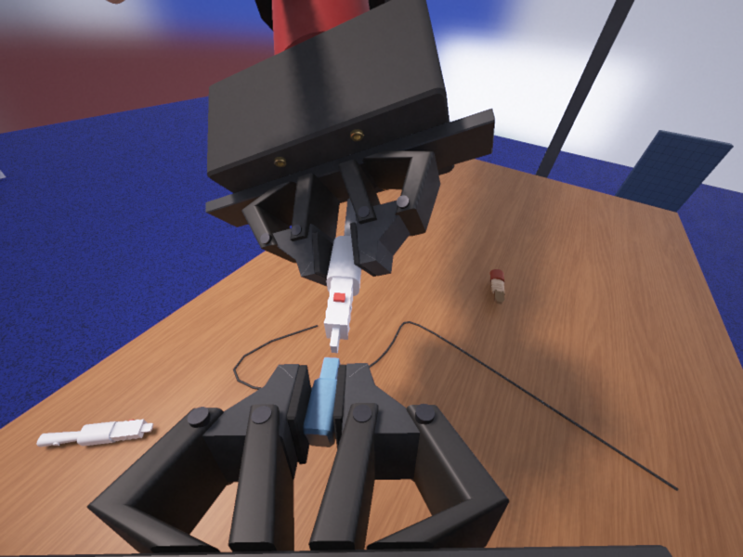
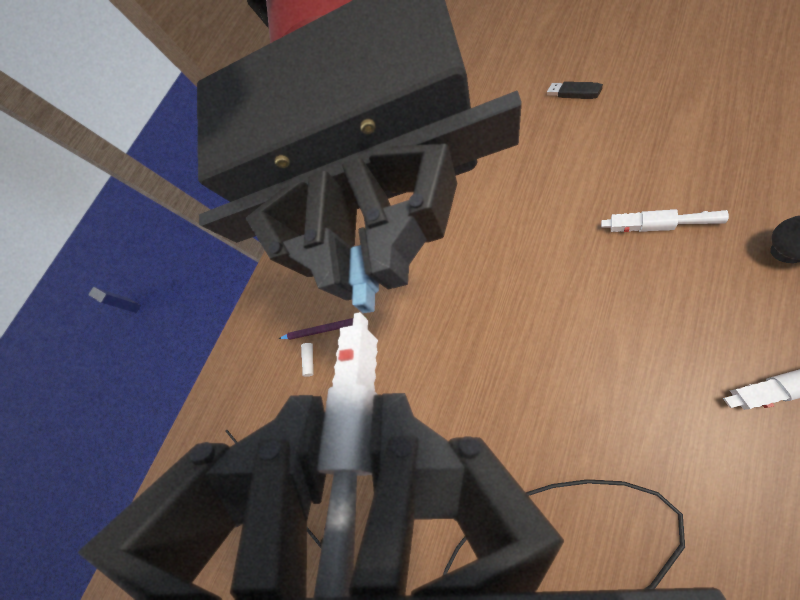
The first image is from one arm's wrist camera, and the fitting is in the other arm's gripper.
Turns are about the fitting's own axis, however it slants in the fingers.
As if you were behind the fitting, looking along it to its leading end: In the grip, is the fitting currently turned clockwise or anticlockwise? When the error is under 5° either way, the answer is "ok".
anticlockwise
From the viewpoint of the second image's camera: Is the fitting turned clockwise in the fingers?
no
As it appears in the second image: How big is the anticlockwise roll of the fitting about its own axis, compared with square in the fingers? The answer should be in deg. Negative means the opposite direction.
22
